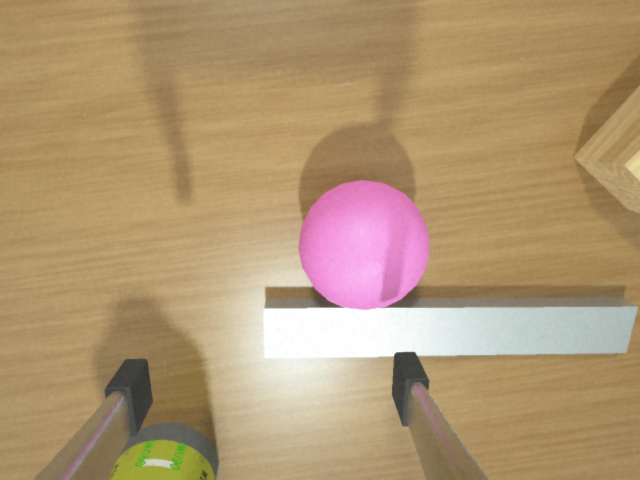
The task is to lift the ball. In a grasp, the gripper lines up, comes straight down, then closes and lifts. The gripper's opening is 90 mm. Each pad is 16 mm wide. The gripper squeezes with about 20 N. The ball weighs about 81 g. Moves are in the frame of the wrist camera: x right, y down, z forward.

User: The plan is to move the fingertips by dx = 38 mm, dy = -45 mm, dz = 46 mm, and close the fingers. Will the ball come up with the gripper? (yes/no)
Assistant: yes

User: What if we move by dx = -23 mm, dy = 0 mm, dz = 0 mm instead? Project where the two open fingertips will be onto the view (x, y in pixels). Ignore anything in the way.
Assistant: [87, 380] and [330, 373]

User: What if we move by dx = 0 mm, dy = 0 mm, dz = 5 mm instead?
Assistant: [155, 376] and [390, 370]
